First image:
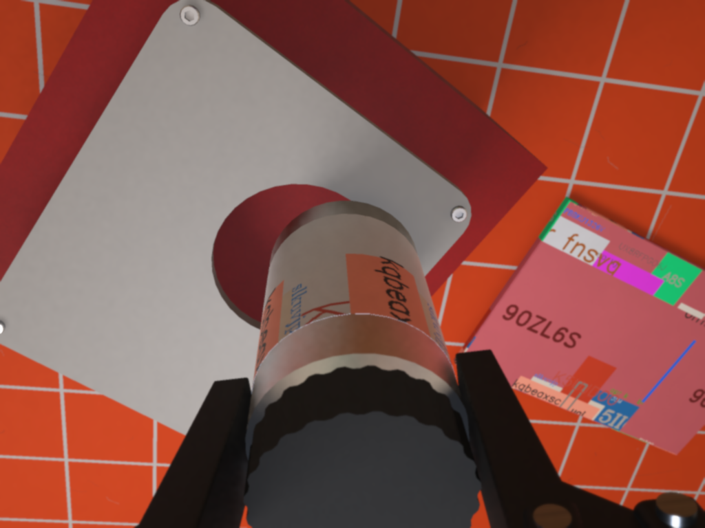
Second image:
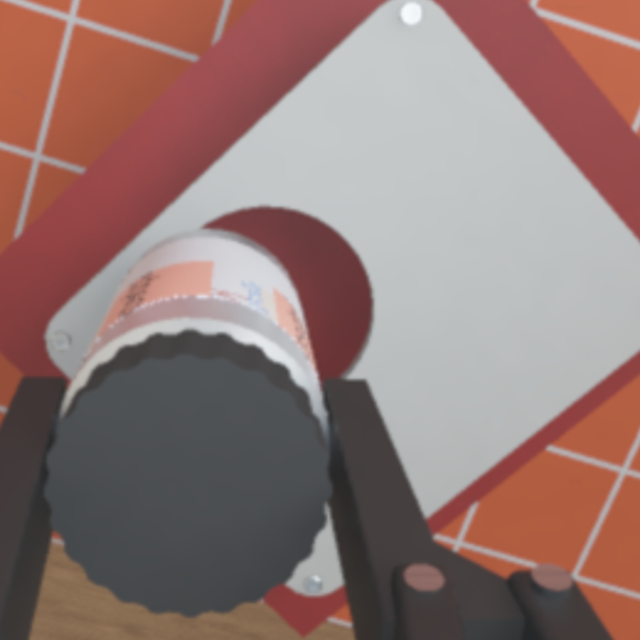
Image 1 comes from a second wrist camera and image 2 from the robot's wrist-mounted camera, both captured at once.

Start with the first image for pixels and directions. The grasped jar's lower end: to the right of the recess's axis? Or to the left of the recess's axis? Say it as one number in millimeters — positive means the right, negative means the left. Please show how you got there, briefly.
Leading end at (344, 266), recess at (298, 265)
Gap along the axis ≈ 5.8 mm
Pushed straight in, it lands at (343, 257)
Its miss has a component of 45.1 px to the right
Scale that way ≈ 3.34 px/mm
Offset = 45.1 / 3.34 = 13.5 mm
=> +13.5
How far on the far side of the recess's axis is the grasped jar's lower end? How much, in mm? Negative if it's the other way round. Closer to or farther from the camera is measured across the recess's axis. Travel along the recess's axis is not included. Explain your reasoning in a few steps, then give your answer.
The first image: leading end at (344, 266), recess at (298, 265)
The second image: leading end at (207, 318), recess at (266, 312)
Let g be the gap along the axis, d the offset away from the first image's camera, and s the offset to the right in the first image
s ≈ 13.5 mm
In the first image it looks 0.3 mm out along the axis: 0.44 g + 0.89 d - 0.07 s = 0.3
In the second image it looks 1.5 mm out along the axis: 0.29 g - 0.95 d - 0.11 s = 1.5
Solving: g = 5.7 mm, d = -1.4 mm
=> -1.4
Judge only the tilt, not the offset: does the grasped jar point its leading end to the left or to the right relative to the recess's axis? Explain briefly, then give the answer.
Leading end at (344, 266)
50 mm back along its center line: (352, 370)
If it were straight, that would be at (358, 366)
The difference has a component of 6.2 px to the left
At about 4.49 px/mm, that's 6.2 / 4.49 = 1.4 mm
Its rear end leans asin(1.4 / 50) = 2° that way, so its leading end points to the right
=> right
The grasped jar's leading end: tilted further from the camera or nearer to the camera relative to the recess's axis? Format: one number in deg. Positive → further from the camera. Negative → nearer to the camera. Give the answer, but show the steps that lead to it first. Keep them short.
Leading end at (344, 266)
50 mm back along its center line: (352, 370)
If it were straight, that would be at (358, 366)
The difference has a component of 4.3 px further from the camera
At about 3.69 px/mm, that's 4.3 / 3.69 = 1.2 mm
Its rear end leans asin(1.2 / 50) = 1° that way, so its leading end points nearer to the camera
=> -1
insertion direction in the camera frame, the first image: [-0.08, -0.44, 0.89]
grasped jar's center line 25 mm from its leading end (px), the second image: (204, 352)
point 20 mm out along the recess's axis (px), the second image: (266, 339)
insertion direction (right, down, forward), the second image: [0.02, -0.28, 0.96]
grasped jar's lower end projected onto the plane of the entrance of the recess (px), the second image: (209, 311)
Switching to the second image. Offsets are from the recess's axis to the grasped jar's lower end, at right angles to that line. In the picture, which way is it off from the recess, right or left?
left
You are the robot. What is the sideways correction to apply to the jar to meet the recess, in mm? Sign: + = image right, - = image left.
+13.5 mm
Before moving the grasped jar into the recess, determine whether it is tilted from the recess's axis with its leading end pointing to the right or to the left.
left
